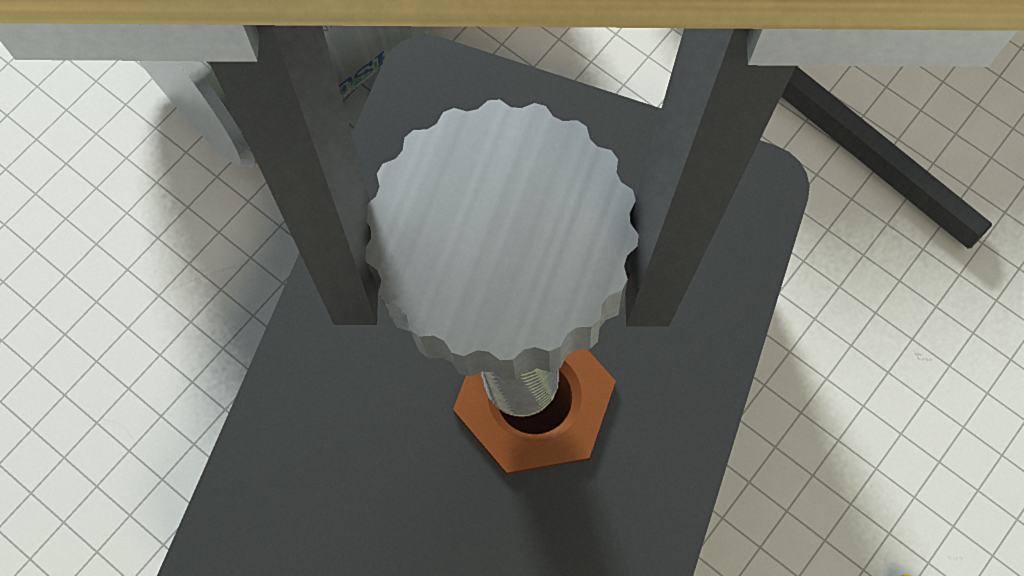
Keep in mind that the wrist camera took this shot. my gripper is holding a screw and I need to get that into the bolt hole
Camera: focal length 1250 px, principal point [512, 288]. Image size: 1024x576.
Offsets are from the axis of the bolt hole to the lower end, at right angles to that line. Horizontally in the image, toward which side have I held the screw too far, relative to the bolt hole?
The left.
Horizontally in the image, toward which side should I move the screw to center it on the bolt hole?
The right.
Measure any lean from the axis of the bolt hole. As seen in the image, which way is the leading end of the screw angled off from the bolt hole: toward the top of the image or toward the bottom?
top
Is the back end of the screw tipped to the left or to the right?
left
